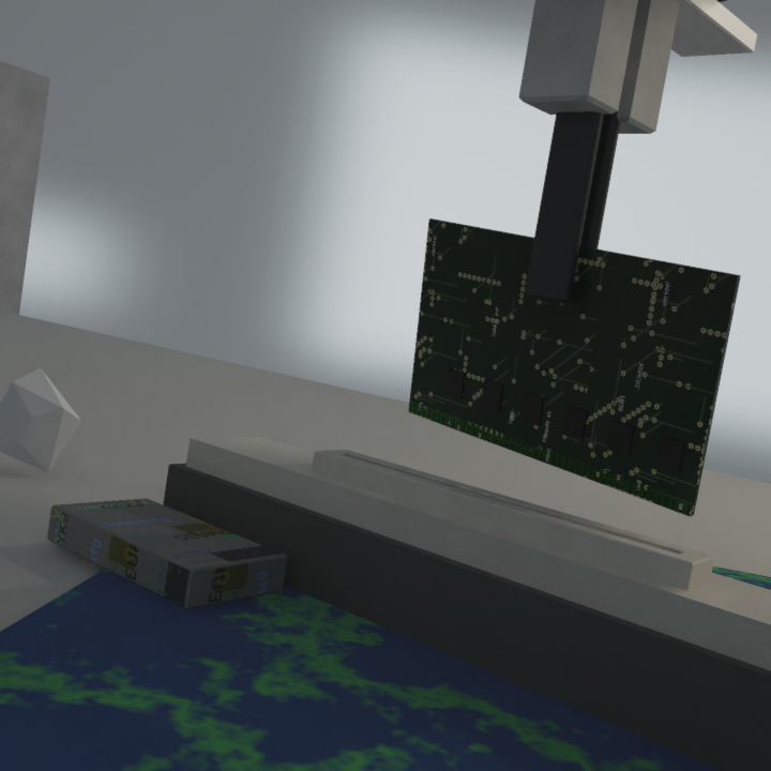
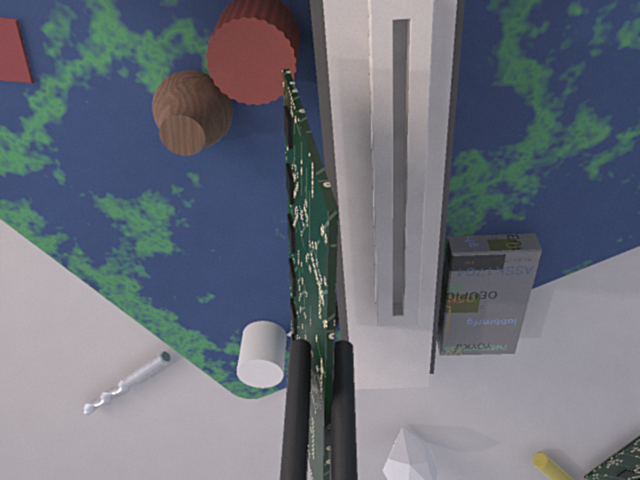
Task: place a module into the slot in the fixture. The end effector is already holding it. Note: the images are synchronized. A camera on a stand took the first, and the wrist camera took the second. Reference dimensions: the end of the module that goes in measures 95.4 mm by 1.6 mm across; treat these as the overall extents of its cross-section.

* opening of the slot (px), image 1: (492, 497)
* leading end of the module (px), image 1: (534, 458)
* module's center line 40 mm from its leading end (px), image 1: (554, 318)
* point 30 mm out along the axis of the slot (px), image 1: (513, 379)
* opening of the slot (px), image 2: (399, 198)
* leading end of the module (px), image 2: (290, 238)
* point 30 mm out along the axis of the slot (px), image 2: (411, 273)
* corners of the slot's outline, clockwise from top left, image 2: (393, 22), (410, 21), (403, 315), (392, 315)
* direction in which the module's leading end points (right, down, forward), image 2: [-0.16, -0.58, 0.80]
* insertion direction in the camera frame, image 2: [0.02, -0.65, 0.76]
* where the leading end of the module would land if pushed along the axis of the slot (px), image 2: (292, 221)
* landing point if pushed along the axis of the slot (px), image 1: (529, 484)
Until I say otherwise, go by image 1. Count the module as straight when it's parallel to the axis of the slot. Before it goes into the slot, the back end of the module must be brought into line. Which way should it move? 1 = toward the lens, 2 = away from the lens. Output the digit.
2
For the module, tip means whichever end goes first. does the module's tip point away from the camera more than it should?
yes
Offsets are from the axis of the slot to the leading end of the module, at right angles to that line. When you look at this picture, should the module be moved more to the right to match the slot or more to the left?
left
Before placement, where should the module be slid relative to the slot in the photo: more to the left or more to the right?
It should be slid more to the left.
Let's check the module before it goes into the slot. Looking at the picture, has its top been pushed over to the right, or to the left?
Left
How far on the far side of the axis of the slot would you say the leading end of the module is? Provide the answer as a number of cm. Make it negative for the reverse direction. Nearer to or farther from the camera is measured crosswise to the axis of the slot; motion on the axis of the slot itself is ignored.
3.0
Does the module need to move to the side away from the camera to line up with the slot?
No
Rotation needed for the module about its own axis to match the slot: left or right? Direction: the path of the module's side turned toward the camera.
right
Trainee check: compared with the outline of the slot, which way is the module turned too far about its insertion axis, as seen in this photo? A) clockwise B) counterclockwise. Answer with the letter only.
A
